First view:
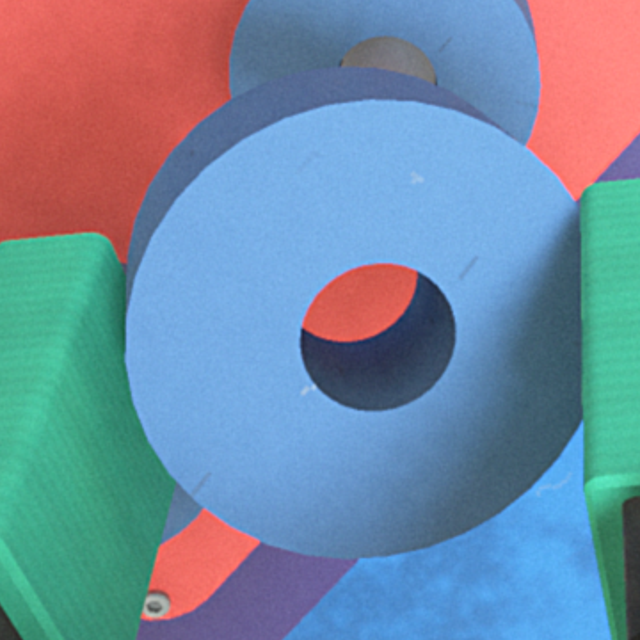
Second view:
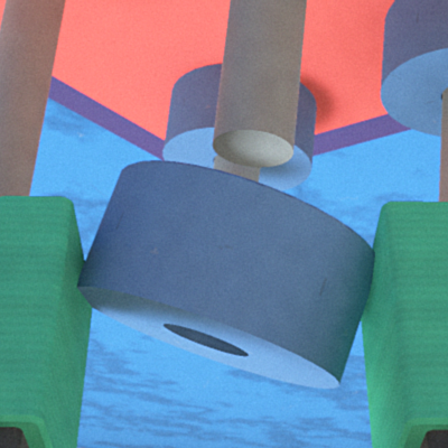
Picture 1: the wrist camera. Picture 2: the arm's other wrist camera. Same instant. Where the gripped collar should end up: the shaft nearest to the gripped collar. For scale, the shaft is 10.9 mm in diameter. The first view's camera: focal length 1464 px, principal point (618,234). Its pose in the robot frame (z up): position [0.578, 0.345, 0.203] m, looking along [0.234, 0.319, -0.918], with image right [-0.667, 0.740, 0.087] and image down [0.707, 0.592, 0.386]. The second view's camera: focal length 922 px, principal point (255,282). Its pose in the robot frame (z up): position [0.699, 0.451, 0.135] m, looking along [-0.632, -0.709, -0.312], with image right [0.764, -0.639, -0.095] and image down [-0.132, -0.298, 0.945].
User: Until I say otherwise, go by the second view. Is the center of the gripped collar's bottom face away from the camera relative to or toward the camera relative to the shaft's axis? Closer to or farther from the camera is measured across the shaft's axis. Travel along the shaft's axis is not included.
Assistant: Toward

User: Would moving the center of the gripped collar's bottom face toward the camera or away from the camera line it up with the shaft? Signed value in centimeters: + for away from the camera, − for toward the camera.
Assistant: 0.15

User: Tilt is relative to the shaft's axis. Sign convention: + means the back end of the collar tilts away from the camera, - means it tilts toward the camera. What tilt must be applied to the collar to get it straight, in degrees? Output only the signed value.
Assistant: -6

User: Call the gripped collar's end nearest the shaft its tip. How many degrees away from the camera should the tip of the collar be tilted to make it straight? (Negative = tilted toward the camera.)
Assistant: 6°

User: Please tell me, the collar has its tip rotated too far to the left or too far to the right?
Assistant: Too far to the right.

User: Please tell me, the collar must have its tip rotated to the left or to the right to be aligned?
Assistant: To the left.

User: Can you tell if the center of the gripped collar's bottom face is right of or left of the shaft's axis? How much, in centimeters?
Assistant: Right, 0.05 cm
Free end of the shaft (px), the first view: (361,209)
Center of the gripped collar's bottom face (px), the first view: (348,276)
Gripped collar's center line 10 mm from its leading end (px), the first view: (366,312)
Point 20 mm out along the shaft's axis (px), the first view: (342,305)
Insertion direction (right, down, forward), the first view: [-0.09, -0.39, 0.92]
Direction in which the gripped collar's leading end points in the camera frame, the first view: [-0.31, -0.25, 0.92]
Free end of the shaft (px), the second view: (252,149)
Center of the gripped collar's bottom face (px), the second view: (248,222)
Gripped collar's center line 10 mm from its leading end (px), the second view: (222,294)
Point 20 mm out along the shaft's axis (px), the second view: (237,290)
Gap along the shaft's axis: 1.12 cm
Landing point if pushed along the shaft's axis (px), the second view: (256,144)
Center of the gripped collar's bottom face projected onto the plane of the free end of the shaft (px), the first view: (358,224)

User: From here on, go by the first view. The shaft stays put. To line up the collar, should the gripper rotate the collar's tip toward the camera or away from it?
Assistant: Rotate the tip 10° toward the camera.
